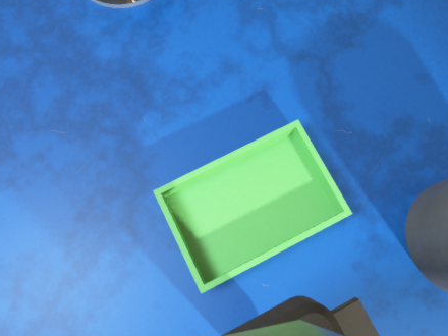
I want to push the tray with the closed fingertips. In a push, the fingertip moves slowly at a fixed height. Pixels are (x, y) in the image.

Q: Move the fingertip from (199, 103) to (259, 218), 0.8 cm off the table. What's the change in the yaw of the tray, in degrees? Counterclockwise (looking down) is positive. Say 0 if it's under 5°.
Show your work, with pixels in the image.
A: In the image, it goes mostly down.
The center of mass is at (251, 204).
The push's line passes through the center of mass.
Pushing down, through the center of mass, slides it with almost no turn.
Answer: 0
